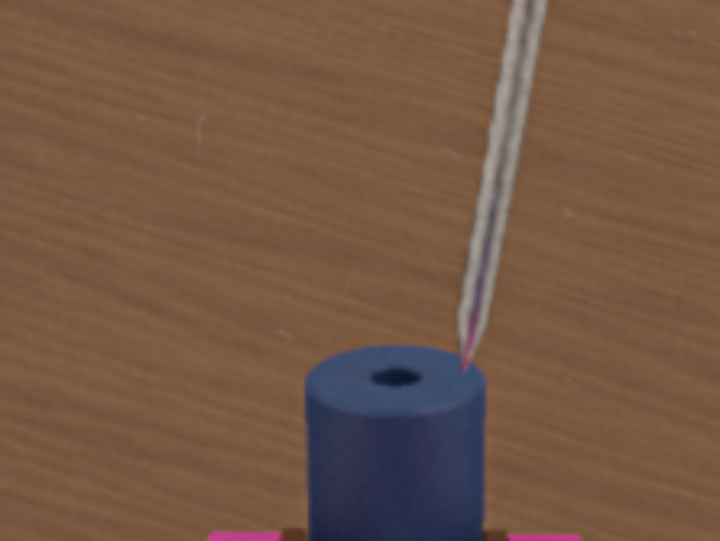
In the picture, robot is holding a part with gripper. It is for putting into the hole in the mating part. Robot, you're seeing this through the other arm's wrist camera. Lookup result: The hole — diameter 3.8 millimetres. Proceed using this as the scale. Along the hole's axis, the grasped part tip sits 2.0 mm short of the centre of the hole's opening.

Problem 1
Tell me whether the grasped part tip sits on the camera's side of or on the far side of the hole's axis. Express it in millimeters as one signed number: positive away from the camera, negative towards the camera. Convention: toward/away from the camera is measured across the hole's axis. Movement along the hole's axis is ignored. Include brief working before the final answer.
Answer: Tip at (463, 370), hole at (395, 375)
Gap along the axis ≈ 2.0 mm
Pushed straight in, it lands at (462, 396)
Its miss has a component of 20.6 px towards the camera
Scale that way ≈ 5.2 px/mm
Offset = 20.6 / 5.2 = 4.0 mm
So: -4.0
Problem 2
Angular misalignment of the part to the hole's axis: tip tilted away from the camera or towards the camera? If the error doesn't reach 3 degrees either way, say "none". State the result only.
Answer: towards
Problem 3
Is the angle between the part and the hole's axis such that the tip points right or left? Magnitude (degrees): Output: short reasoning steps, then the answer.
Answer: Tip at (463, 370)
20 mm back along its center line: (513, 95)
If it were straight, that would be at (466, 97)
The difference has a component of 48.9 px right
At about 14.47 px/mm, that's 48.9 / 14.47 = 3.4 mm
Its rear end leans asin(3.4 / 20) = 10° that way, so its tip points left
So: left, 10 degrees
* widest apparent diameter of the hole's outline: 51 px
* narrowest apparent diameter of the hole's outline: 19 px
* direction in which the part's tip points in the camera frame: [-0.18, 0.97, 0.14]
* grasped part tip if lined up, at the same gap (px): (395, 350)
